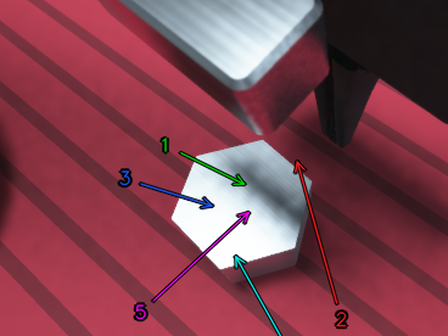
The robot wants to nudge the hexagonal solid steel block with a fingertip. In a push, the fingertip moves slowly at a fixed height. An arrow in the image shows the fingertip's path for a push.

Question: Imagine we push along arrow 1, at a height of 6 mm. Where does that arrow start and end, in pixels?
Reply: From (180, 152) to (244, 184)

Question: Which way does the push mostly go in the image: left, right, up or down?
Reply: right

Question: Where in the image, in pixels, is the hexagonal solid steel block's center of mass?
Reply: (247, 212)

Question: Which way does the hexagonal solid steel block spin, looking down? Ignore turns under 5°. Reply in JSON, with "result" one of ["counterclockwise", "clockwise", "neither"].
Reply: {"result": "clockwise"}
